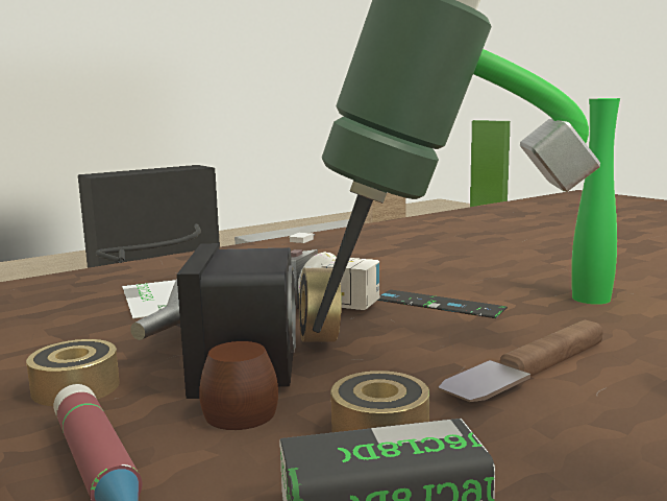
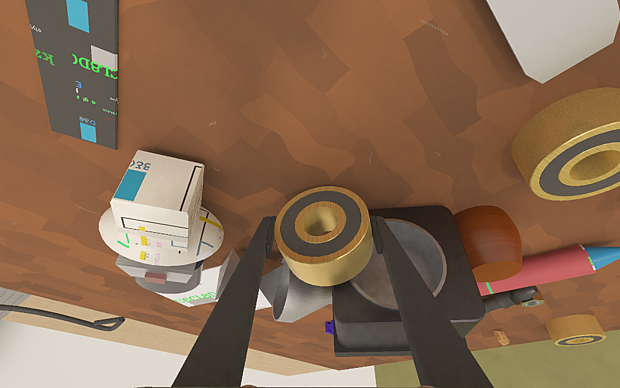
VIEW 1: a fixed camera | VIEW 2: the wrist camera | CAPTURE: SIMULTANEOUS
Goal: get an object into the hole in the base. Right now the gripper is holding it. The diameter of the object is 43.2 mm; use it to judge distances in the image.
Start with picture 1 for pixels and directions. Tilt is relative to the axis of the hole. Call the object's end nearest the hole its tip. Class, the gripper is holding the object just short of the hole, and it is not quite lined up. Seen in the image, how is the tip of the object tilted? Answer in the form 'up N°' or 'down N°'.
up 2°

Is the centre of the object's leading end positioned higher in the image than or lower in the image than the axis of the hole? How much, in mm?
2.4 mm higher

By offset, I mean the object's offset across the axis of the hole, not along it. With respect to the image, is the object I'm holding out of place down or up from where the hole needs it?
up

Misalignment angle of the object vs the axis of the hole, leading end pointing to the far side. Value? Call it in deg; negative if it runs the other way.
-9

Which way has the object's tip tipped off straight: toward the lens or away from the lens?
Toward the lens, by 9°.

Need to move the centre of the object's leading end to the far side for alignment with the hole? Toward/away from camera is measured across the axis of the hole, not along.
no

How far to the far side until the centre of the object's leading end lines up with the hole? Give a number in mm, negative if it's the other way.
-31.2

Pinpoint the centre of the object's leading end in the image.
x=303, y=304

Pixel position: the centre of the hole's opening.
x=293, y=309

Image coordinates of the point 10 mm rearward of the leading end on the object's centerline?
x=320, y=304

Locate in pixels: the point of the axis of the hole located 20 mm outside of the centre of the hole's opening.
x=330, y=307

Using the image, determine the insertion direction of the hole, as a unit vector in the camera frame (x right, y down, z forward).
[-1.00, 0.03, -0.02]

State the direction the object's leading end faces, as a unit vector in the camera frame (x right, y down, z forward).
[-0.99, -0.03, -0.16]

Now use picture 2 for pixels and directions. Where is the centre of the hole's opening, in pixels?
x=393, y=259

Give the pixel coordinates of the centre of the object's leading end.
x=328, y=244

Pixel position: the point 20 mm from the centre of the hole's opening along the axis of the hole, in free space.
x=398, y=237

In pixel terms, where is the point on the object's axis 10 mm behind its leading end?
x=323, y=232

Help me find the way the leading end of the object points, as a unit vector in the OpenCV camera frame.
[0.24, 0.68, 0.70]

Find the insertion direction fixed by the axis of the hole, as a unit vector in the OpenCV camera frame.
[0.11, 0.63, 0.77]

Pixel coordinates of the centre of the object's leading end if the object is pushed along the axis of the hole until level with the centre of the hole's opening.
x=328, y=249

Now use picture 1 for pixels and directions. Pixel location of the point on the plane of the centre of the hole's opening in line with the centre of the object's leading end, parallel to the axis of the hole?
x=295, y=304

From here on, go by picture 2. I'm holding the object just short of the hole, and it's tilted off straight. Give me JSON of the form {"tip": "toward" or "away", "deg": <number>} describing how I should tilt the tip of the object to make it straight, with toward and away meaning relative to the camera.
{"tip": "away", "deg": 4}
